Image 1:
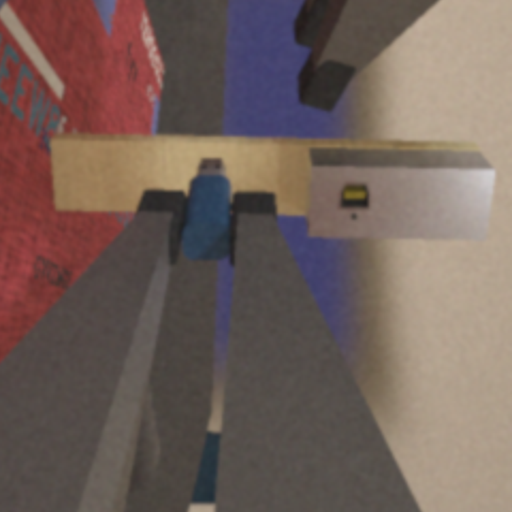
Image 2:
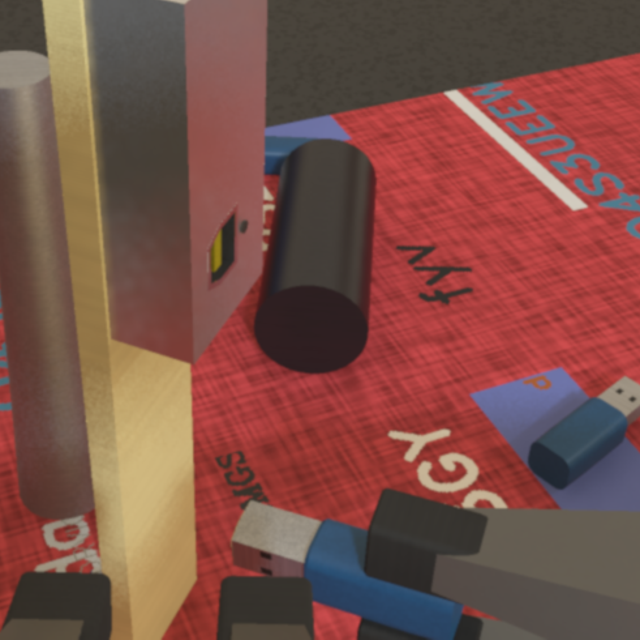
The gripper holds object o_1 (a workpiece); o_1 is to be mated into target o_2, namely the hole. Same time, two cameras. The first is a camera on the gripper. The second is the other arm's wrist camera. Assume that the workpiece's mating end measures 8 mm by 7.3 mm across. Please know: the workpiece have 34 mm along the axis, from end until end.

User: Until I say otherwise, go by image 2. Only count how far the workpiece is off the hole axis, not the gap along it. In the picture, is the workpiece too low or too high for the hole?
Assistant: It's too low in the picture.

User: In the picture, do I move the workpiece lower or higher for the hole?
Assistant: Move it higher in the picture.

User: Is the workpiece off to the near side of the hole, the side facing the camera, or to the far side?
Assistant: far

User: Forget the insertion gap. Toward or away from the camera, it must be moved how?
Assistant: Toward the camera

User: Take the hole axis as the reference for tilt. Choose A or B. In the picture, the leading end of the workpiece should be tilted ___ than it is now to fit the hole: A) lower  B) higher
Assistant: B
